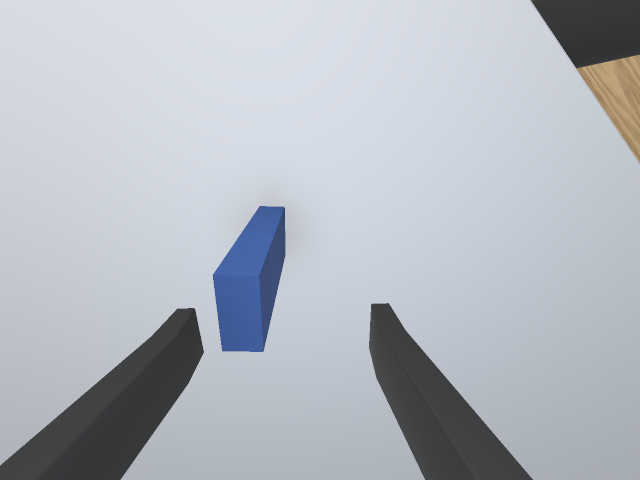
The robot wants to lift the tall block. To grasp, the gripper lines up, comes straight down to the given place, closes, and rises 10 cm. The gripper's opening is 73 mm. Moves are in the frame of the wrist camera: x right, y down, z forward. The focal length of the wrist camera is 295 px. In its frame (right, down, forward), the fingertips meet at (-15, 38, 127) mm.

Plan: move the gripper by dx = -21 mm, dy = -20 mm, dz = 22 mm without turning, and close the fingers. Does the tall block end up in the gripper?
Yes

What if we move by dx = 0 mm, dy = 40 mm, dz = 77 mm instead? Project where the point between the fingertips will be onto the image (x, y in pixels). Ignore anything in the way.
(298, 353)

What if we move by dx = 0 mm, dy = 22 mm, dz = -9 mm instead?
(282, 392)
